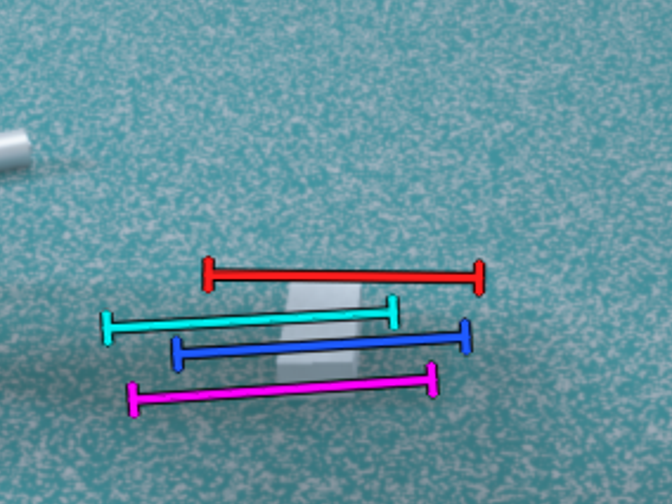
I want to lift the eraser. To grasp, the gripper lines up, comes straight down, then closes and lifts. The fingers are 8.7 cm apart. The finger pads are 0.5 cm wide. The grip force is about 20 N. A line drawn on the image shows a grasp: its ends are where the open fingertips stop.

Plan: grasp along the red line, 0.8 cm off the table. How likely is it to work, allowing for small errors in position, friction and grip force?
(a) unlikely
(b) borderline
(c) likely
a
